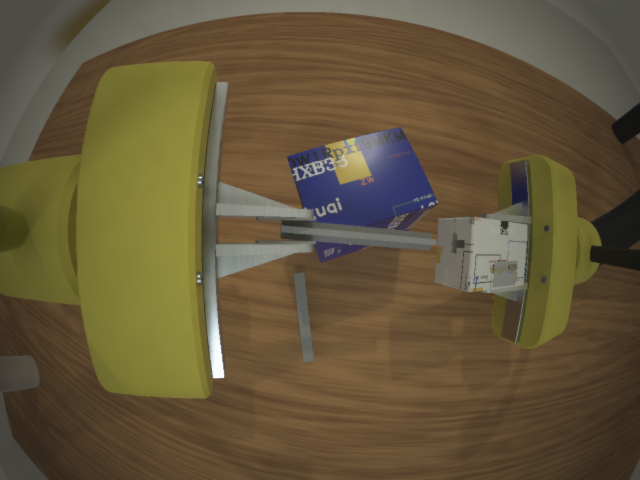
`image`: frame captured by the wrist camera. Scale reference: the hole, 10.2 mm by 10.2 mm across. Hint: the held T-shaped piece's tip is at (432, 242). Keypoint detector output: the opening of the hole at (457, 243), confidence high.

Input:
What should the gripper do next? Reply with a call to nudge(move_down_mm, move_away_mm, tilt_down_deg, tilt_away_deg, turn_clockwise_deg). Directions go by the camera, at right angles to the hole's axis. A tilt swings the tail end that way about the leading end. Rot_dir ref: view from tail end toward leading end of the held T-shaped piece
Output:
nudge(0.3, -6.9, 2, -7, 0)
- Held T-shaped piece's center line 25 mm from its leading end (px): (388, 238)
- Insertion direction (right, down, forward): [0.97, 0.04, 0.23]
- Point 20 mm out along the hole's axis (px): (428, 242)
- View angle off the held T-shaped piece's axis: 59°
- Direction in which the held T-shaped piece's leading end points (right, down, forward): [0.99, 0.08, 0.11]
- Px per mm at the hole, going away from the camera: 1.3
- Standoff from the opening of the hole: 12.2 mm
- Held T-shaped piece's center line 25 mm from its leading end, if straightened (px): (391, 240)
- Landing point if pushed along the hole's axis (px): (449, 242)
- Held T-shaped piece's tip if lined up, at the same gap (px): (440, 243)
